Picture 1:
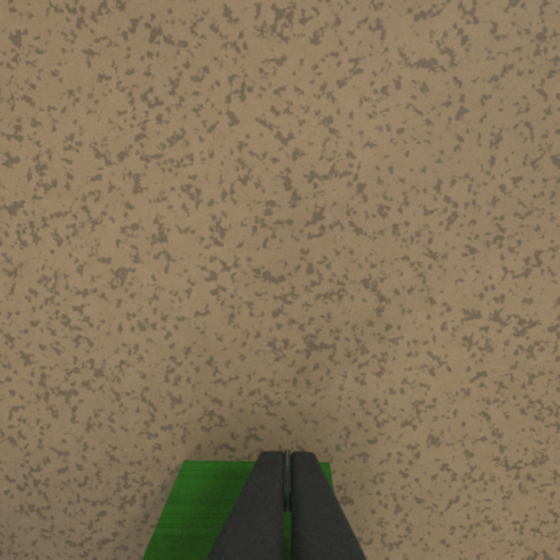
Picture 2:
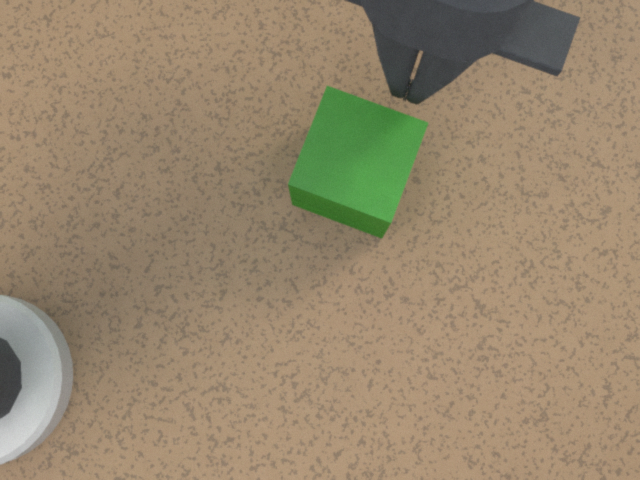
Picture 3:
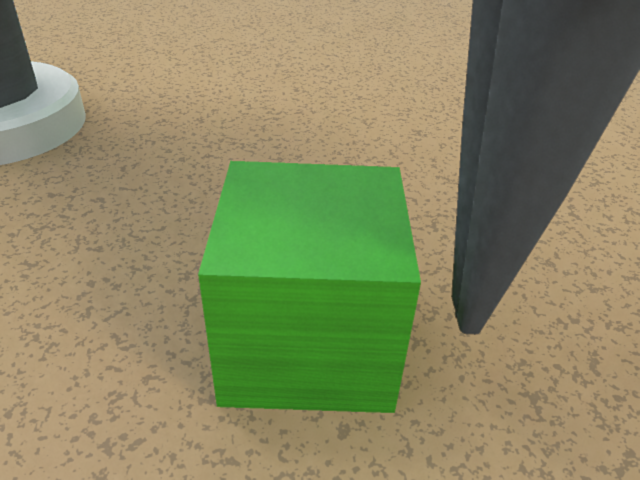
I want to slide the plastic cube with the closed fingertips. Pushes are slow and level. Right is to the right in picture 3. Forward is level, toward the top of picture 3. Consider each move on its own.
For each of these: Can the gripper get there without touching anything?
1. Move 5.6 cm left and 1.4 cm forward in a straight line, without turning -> No
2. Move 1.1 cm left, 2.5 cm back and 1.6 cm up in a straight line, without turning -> Yes
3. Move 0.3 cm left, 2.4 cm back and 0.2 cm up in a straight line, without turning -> Yes
